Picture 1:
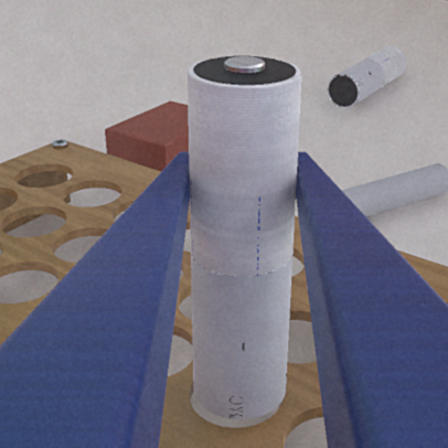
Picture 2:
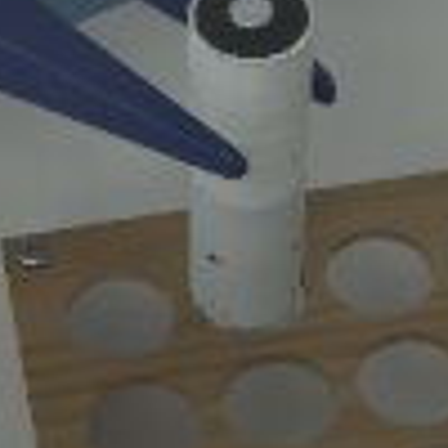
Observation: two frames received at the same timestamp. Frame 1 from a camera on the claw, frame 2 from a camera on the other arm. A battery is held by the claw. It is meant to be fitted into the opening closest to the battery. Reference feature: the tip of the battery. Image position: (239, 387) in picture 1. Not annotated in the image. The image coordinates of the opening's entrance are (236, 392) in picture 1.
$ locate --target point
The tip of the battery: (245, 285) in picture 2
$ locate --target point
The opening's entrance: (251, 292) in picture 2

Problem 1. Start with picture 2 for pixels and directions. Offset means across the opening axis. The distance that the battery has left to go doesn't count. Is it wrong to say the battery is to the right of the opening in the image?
Yes
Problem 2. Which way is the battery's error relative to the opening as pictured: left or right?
Left
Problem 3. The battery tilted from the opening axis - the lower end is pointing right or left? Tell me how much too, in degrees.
0°
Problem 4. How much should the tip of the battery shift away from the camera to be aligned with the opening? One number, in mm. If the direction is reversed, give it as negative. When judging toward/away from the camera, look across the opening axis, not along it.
0.0
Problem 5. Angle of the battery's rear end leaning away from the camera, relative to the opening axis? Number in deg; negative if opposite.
-1
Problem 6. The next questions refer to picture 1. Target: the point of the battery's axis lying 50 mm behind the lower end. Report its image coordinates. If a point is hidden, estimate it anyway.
(243, 155)
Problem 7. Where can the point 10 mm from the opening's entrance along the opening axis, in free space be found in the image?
(236, 353)
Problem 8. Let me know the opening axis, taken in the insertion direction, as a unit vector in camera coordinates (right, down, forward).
[0.00, 0.90, 0.44]
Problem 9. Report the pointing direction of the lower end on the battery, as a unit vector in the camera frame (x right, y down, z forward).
[-0.01, 0.91, 0.42]
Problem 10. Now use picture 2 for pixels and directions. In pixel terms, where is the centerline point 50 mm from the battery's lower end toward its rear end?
(249, 85)
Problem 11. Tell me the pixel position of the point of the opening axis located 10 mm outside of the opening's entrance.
(251, 255)
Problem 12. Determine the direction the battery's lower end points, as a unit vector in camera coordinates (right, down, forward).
[-0.04, 0.52, 0.85]
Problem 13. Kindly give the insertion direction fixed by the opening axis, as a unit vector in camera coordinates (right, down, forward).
[-0.04, 0.54, 0.84]
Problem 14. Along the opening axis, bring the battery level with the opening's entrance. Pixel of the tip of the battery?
(245, 292)
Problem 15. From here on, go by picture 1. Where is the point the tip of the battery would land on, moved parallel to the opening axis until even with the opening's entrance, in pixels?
(239, 395)
